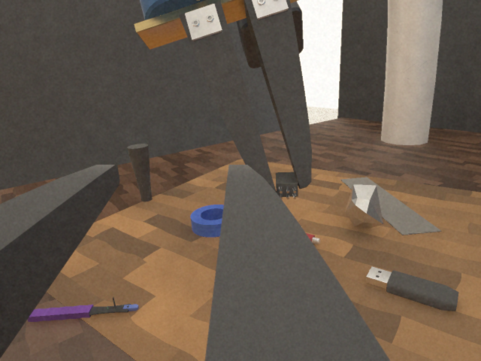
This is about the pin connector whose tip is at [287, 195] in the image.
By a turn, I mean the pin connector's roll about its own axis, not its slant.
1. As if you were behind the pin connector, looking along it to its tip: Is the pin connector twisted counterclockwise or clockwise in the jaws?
Counterclockwise
